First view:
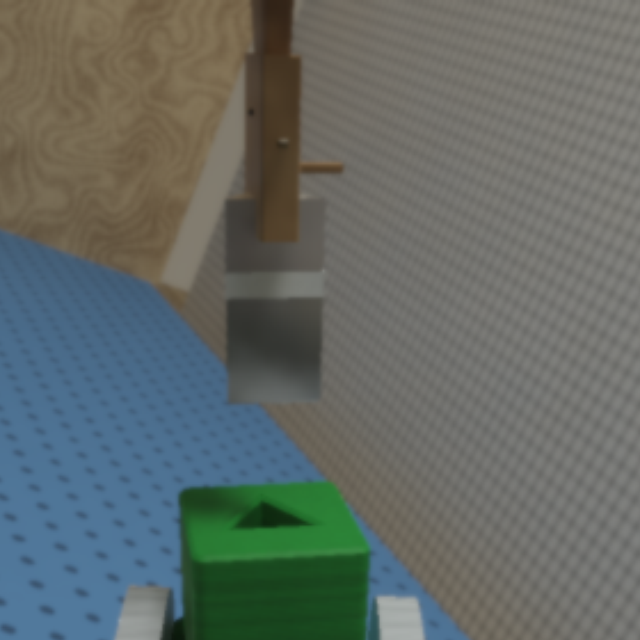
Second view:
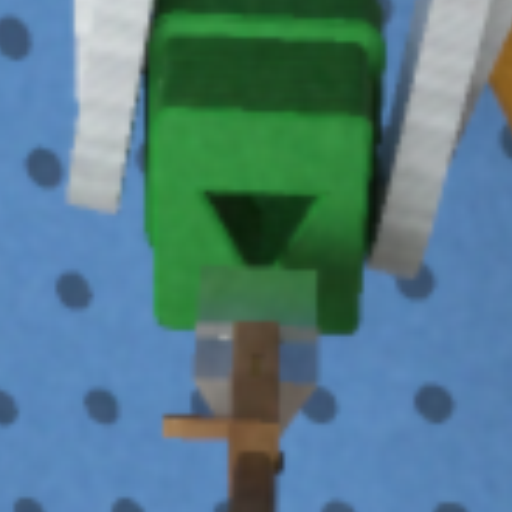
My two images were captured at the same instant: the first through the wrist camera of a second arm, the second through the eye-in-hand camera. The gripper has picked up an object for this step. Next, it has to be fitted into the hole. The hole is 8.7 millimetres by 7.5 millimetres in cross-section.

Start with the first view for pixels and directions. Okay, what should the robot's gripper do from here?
It's lined up and straight, so guide it straight in.
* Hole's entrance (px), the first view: [269, 515]
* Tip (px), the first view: [270, 396]
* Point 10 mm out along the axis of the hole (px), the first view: [270, 413]
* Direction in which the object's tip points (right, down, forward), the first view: [-0.02, 0.89, 0.46]
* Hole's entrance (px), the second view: [260, 228]
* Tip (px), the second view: [258, 297]
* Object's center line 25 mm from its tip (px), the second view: [252, 474]
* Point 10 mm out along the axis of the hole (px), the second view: [258, 287]
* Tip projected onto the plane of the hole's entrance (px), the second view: [260, 228]
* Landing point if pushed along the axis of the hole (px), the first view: [269, 515]
